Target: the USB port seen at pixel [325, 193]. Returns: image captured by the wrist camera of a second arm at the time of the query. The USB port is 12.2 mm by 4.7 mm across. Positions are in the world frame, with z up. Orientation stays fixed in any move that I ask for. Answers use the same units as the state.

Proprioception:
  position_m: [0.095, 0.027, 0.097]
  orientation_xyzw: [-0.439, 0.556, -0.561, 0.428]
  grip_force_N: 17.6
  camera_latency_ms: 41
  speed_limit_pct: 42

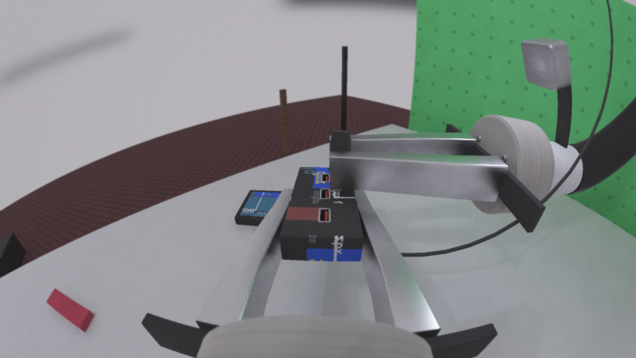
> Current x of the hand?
0.095
